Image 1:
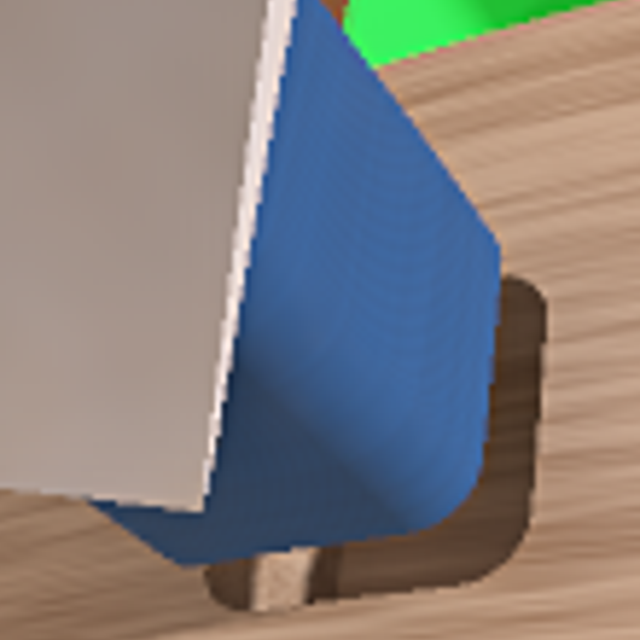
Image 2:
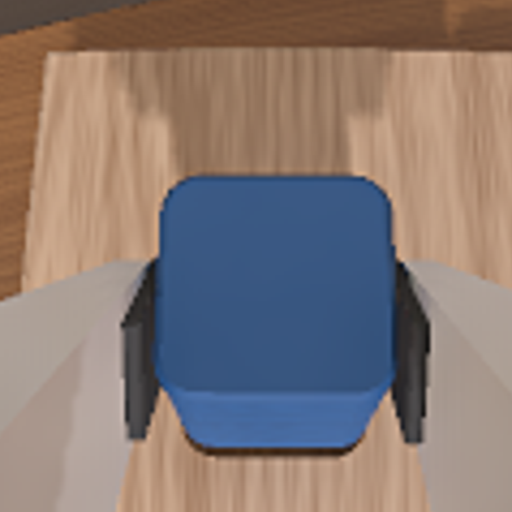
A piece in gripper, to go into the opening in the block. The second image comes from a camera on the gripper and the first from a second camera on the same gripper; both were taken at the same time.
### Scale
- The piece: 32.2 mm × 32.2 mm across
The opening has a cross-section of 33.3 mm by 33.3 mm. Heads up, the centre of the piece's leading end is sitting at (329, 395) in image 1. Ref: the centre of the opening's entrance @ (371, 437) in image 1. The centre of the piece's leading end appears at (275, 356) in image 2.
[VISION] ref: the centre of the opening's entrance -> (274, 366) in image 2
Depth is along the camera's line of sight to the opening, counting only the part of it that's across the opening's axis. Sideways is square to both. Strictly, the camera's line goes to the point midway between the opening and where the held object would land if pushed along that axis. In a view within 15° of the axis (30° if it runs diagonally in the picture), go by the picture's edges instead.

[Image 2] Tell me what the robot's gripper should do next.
It's lined up and straight, so guide it straight in.
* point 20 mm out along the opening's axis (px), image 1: (250, 313)
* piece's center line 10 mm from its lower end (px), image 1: (267, 331)
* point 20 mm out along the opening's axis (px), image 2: (275, 338)
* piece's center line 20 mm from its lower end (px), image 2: (276, 325)
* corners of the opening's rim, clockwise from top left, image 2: (186, 279), (364, 280), (367, 458), (180, 456)
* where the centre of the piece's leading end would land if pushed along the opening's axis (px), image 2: (275, 365)
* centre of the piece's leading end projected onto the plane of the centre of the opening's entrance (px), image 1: (370, 436)
